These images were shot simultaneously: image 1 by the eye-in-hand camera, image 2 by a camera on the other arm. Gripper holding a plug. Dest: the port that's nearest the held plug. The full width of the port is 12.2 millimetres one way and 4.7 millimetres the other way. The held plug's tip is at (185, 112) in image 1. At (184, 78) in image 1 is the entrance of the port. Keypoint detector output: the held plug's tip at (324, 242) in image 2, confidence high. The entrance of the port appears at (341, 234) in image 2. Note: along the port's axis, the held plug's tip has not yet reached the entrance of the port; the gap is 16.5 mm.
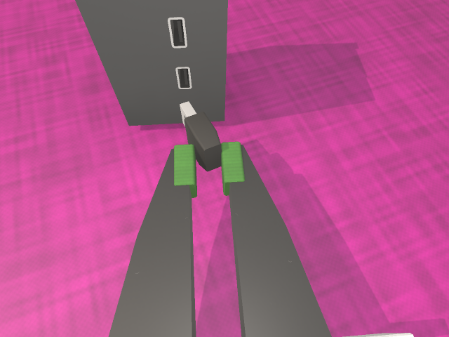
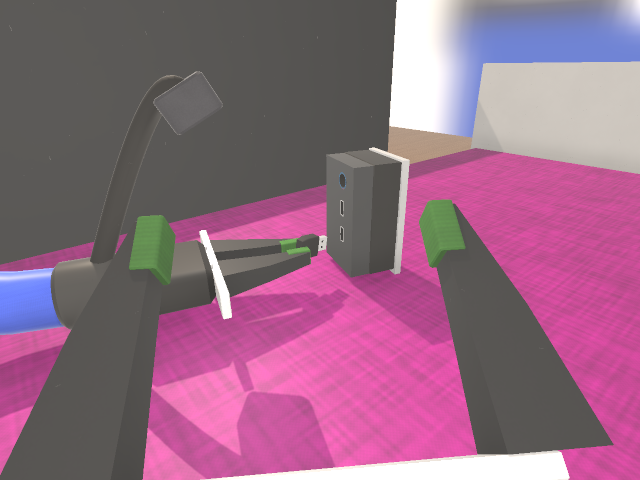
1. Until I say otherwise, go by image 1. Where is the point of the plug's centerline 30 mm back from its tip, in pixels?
(212, 157)

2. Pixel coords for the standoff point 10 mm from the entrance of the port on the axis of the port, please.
(184, 94)

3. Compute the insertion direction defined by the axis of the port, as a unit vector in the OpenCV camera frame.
[-0.08, -0.87, 0.48]

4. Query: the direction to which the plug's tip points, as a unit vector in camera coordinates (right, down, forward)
[-0.44, -0.71, 0.55]

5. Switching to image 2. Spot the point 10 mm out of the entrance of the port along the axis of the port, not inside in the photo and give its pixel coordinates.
(331, 235)

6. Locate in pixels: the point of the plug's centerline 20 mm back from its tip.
(308, 246)

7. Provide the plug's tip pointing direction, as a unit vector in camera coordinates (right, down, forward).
[0.71, -0.16, 0.68]

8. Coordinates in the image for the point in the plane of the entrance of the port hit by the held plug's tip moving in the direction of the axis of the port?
(341, 239)

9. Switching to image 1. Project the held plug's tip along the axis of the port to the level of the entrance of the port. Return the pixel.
(185, 85)

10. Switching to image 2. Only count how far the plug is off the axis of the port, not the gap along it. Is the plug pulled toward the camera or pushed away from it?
pushed

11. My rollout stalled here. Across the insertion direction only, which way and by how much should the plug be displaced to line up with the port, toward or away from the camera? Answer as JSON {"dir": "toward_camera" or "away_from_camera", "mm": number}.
{"dir": "toward_camera", "mm": 2.1}

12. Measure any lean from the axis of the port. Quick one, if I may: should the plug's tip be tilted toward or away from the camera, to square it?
Toward

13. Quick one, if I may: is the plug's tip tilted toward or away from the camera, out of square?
Away
